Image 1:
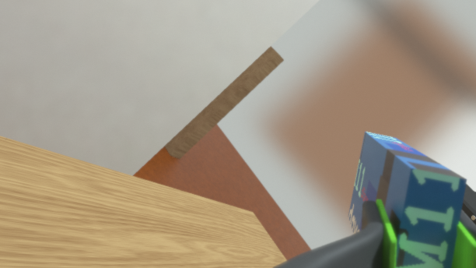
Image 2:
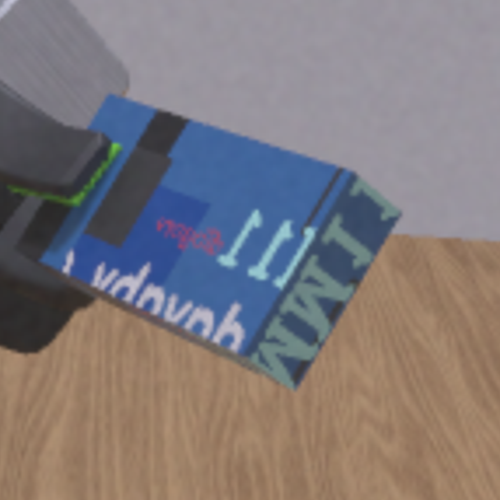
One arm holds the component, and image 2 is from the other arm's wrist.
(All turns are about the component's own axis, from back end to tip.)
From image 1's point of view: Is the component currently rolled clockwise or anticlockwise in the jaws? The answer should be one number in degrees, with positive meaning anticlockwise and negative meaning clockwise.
-8.9
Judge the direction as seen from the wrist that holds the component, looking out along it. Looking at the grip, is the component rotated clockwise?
Yes
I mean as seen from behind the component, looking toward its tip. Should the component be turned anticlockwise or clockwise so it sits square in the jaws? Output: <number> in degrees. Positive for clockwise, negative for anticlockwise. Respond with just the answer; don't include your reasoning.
-8.9
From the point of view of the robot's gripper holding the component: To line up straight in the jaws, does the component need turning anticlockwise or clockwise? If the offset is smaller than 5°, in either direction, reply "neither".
Anticlockwise
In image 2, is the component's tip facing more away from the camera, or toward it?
Toward
